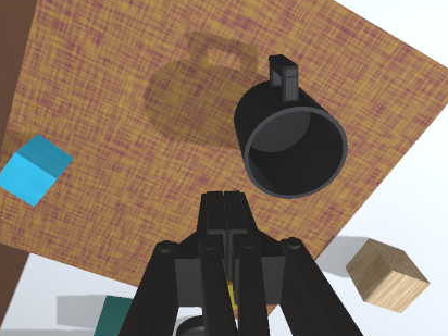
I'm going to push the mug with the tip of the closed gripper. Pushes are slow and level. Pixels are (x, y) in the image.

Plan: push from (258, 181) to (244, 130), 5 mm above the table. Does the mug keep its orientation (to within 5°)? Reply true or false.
false
